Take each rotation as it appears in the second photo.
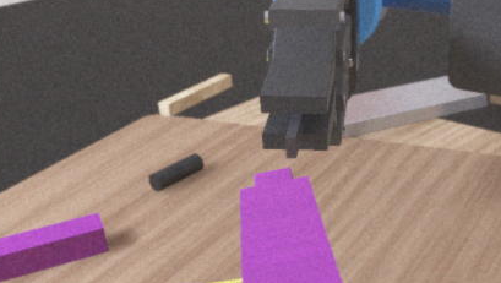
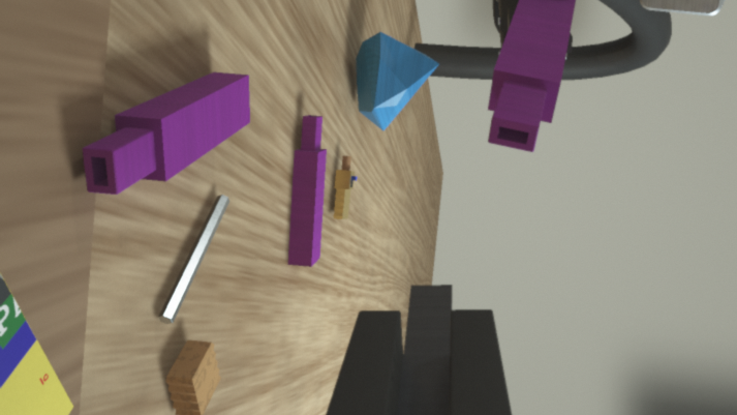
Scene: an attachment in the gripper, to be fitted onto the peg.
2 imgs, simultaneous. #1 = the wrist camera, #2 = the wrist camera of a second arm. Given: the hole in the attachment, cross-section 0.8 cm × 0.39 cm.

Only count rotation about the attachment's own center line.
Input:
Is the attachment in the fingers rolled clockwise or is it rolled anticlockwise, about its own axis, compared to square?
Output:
Clockwise
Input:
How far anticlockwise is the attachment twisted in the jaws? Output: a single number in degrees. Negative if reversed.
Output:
-9
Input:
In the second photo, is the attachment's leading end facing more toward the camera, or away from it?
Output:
Toward
